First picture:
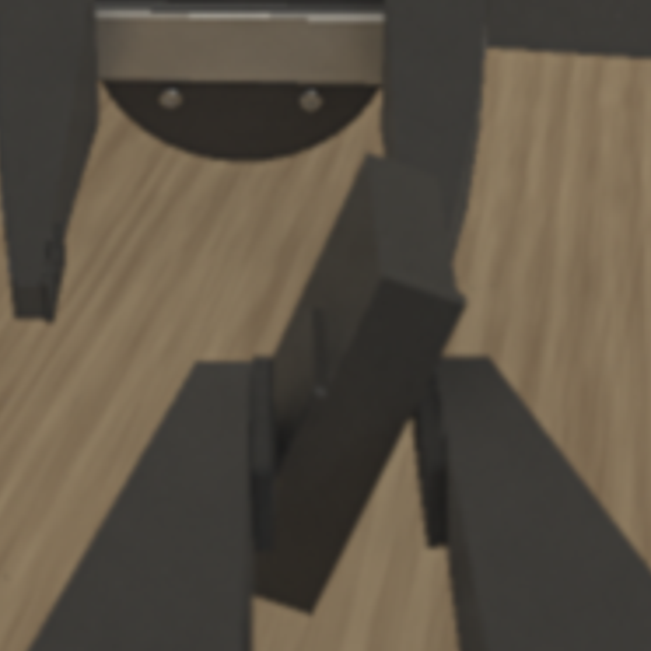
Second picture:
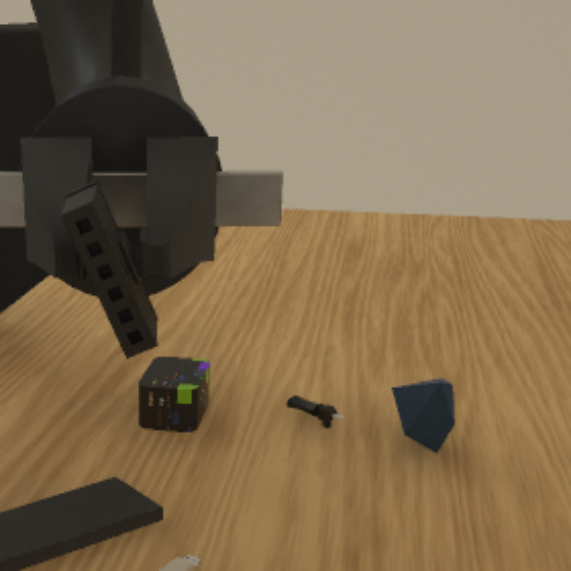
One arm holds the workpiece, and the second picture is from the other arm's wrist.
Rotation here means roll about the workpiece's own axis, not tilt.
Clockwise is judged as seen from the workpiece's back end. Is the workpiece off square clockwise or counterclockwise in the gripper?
clockwise
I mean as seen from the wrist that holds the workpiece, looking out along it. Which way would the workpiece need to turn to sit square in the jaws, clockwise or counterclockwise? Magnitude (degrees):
counterclockwise, 23°
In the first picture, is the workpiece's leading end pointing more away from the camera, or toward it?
away
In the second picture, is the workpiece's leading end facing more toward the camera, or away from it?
toward
